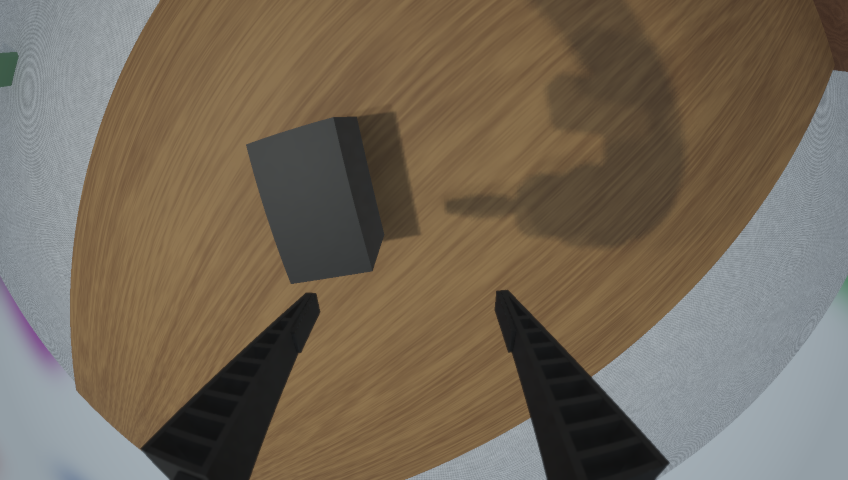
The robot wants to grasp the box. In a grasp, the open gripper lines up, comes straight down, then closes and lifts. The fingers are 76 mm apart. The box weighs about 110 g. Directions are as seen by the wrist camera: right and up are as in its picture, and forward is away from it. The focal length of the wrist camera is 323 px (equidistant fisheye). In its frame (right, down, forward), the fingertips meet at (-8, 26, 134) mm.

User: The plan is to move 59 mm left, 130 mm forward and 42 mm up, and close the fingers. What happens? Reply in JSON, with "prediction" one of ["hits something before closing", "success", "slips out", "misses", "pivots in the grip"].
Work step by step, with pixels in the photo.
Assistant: Open fingertips: (302, 222) and (388, 219)
Their height above the table: 8 mm
Way in: clear.
The fingers overlap it by 60 mm from their tips.
Width at the pads: 64 mm
Once gripped, the pads press on it about 10° from head-on.
Weight: about 110 g
Center of mass: (322, 195), 30 mm horizontally from the middle of where it's gripped
The pads can hold that.
Answer: {"prediction": "success"}

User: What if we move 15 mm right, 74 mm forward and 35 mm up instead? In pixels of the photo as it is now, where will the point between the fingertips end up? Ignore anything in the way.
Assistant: (435, 227)

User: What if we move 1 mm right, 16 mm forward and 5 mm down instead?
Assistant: (408, 307)

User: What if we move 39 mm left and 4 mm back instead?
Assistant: (313, 302)

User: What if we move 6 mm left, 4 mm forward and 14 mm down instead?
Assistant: (393, 331)

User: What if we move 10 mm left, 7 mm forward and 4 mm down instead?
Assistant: (384, 307)

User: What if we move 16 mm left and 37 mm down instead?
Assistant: (370, 382)

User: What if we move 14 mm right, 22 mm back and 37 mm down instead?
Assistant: (440, 406)

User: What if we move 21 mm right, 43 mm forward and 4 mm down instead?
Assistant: (448, 294)
